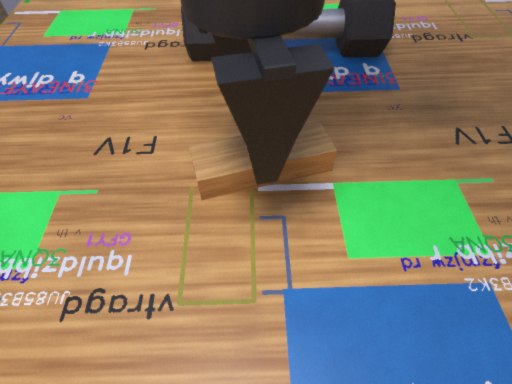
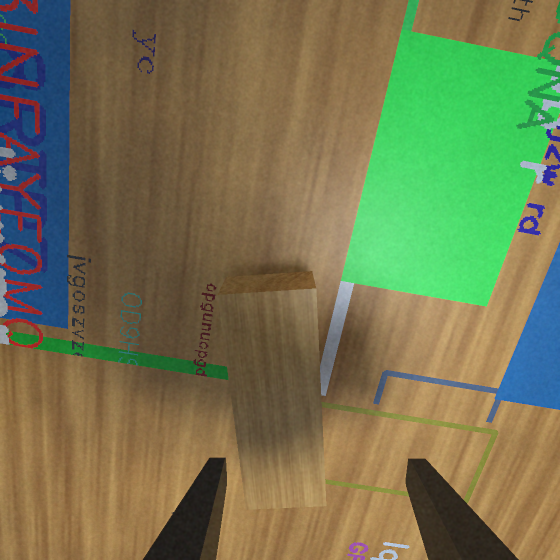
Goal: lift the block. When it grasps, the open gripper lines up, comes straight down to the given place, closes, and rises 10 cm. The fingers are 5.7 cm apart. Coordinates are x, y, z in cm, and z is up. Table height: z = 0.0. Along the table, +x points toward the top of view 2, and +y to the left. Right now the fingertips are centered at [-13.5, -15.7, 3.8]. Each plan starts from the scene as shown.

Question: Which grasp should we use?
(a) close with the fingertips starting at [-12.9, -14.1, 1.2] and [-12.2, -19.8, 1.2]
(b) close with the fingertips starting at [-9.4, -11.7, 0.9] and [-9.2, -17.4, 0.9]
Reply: (b)
